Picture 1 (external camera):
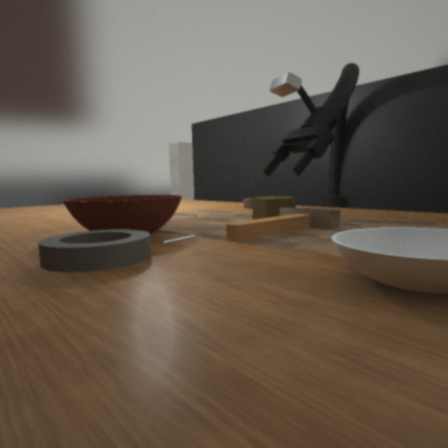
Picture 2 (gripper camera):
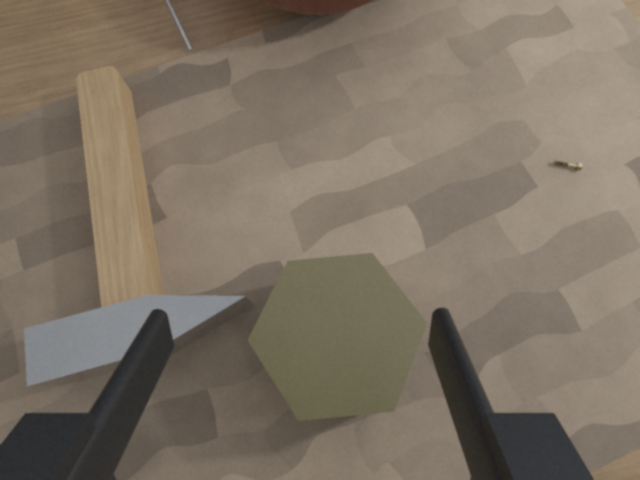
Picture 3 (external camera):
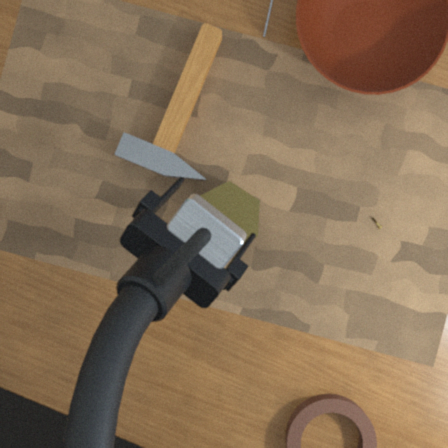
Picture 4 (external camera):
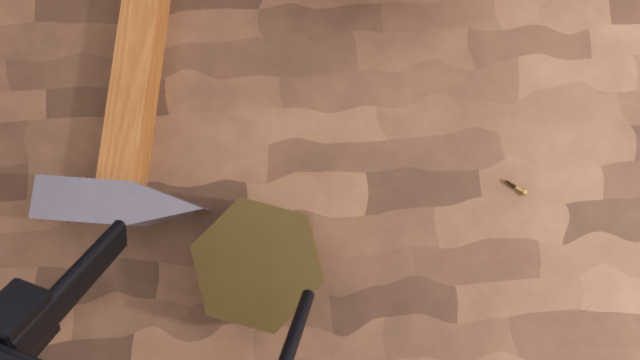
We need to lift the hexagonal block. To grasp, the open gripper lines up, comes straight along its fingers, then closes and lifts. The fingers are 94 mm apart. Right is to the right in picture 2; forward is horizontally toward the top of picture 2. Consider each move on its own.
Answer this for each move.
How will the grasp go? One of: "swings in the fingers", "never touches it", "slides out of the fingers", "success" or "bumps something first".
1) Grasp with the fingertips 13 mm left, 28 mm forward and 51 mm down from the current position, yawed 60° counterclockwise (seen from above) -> slides out of the fingers
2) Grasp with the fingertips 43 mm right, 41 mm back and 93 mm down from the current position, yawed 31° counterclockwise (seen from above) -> bumps something first
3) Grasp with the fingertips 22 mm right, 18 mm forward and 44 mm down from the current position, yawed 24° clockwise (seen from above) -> success
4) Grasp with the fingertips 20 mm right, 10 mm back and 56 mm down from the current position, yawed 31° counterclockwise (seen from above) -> success
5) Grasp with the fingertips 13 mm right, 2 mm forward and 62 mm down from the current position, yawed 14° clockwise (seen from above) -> success
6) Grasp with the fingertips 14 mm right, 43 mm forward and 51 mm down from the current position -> slides out of the fingers
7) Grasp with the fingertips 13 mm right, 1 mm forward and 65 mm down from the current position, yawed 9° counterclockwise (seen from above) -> success
